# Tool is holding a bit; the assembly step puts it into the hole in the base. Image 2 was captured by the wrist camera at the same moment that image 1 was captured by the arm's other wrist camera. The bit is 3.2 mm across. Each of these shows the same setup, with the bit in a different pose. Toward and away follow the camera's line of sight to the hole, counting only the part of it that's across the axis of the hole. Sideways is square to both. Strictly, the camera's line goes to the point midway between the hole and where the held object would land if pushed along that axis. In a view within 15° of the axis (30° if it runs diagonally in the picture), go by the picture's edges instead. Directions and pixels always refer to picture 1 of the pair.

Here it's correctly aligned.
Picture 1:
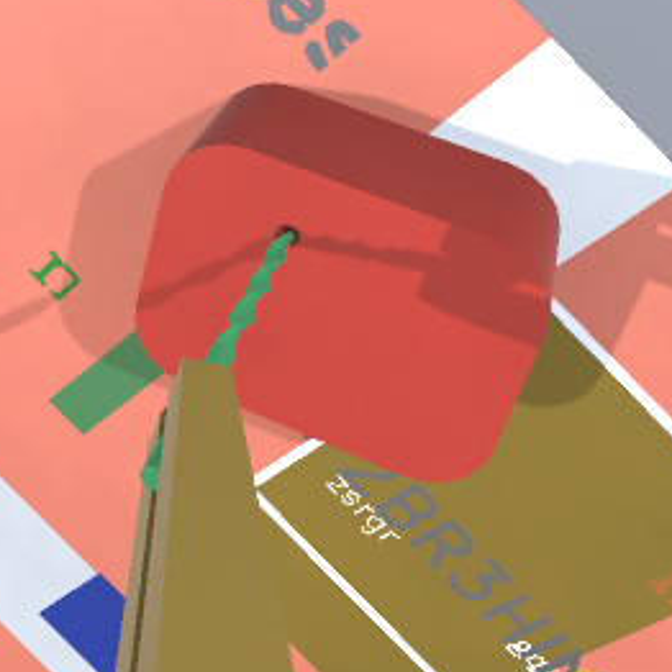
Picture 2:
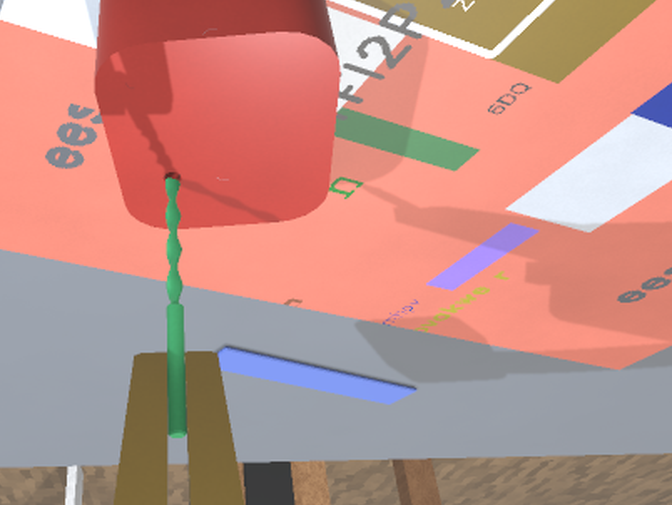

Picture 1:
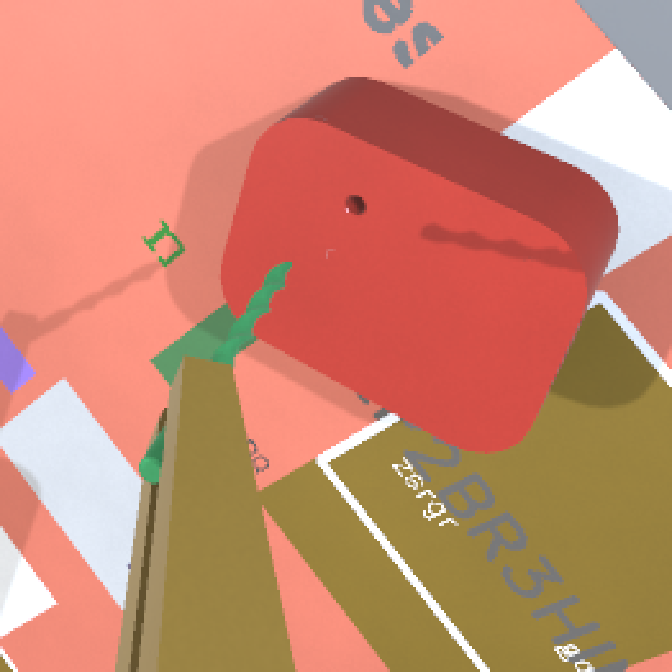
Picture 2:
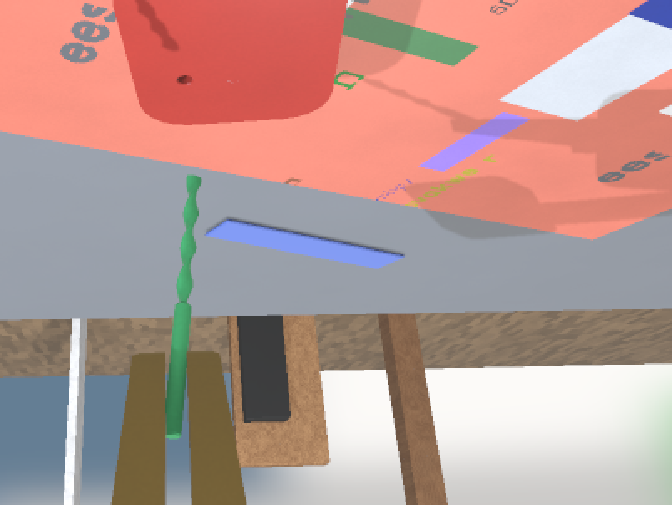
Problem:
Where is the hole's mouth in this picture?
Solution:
[355, 205]
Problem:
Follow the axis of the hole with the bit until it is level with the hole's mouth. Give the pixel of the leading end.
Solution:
[346, 209]
